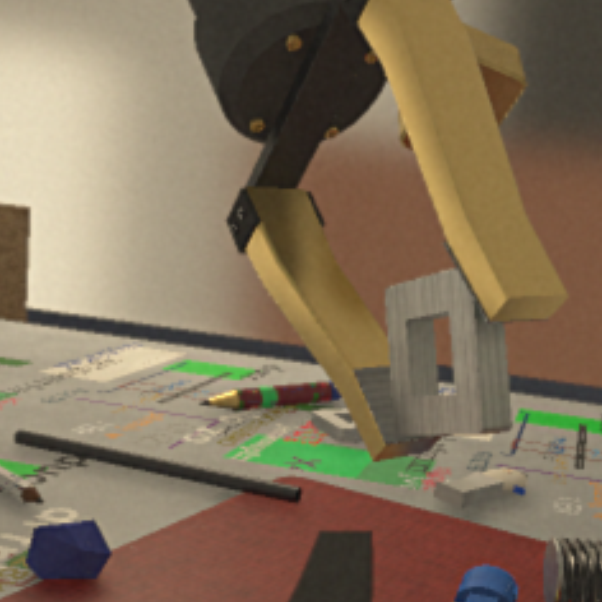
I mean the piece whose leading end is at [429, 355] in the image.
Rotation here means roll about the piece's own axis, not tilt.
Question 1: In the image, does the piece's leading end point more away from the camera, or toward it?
Toward

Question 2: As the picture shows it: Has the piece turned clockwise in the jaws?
Yes
